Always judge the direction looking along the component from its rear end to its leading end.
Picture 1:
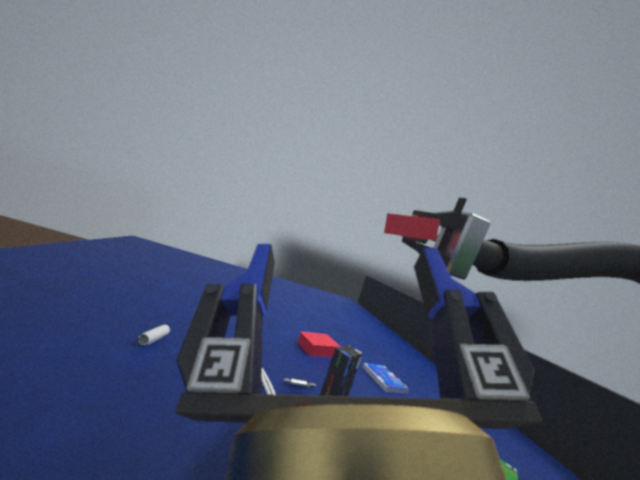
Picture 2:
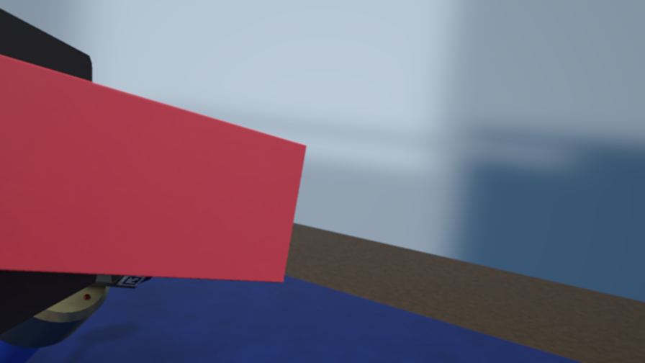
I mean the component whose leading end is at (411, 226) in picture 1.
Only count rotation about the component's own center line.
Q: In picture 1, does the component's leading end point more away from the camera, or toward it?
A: toward
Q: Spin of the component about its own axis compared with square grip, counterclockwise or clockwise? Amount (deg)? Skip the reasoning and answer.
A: 12 degrees clockwise
